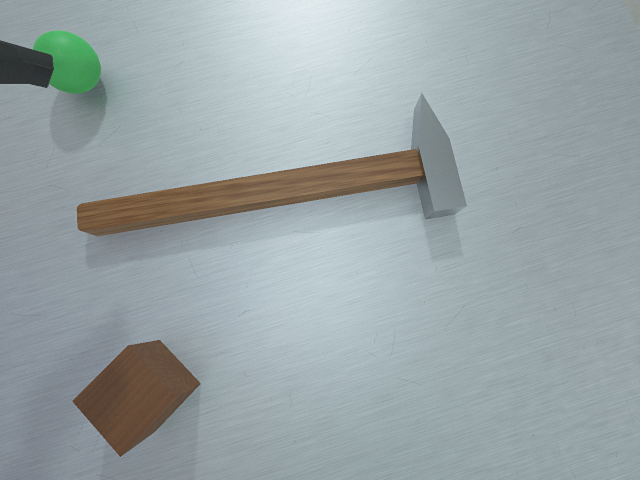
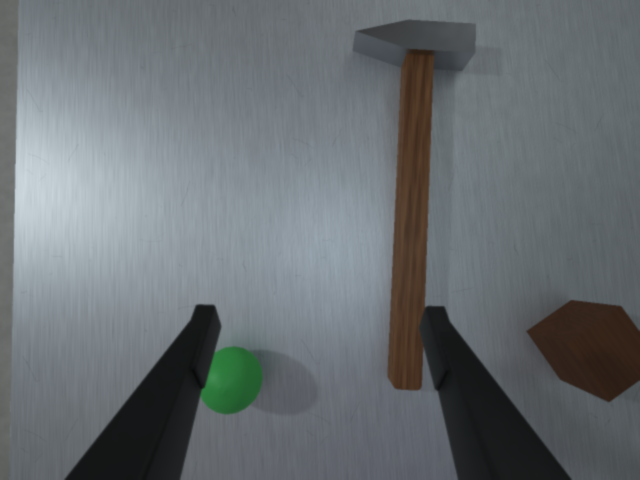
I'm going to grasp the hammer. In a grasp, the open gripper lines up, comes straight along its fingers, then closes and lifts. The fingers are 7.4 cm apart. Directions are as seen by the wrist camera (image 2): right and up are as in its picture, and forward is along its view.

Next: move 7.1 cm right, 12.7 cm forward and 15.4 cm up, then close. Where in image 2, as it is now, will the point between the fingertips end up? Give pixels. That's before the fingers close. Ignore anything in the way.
[415, 70]

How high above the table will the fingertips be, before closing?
1.4 cm

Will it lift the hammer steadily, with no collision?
Yes.

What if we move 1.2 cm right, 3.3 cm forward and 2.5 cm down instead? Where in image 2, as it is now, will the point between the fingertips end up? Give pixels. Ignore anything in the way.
[345, 354]

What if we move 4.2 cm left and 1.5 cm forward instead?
[218, 308]
